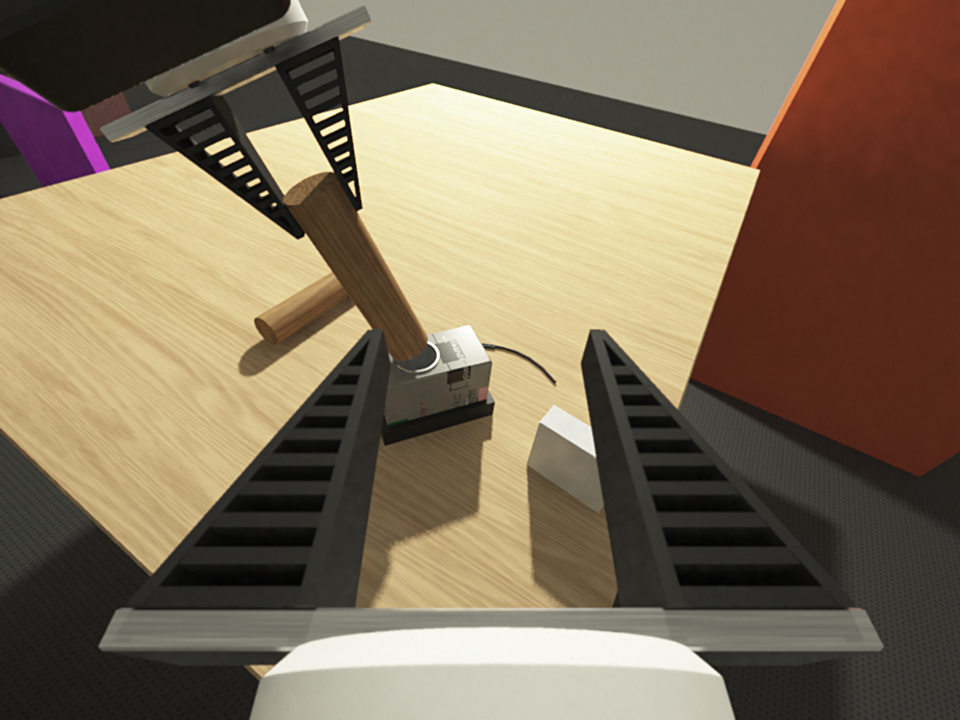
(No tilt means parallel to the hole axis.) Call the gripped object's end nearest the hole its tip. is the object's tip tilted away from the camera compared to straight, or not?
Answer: yes
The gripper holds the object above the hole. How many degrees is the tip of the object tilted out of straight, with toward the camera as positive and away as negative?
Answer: -2.2°
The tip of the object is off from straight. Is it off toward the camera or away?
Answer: away
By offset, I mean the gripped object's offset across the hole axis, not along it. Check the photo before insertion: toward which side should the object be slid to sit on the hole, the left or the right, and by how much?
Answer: The right, 5.3 mm
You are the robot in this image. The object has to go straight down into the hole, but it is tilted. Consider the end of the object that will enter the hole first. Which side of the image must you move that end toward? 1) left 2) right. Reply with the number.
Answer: 1
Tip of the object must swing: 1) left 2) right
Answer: 1
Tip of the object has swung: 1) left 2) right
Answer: 2
